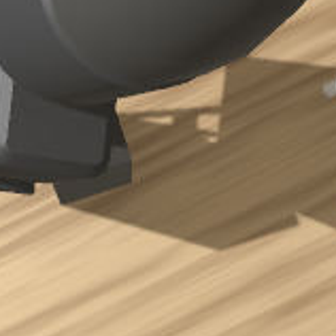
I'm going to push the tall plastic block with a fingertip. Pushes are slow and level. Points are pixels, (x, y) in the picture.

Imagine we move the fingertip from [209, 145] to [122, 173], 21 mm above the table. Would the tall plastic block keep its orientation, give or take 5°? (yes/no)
no
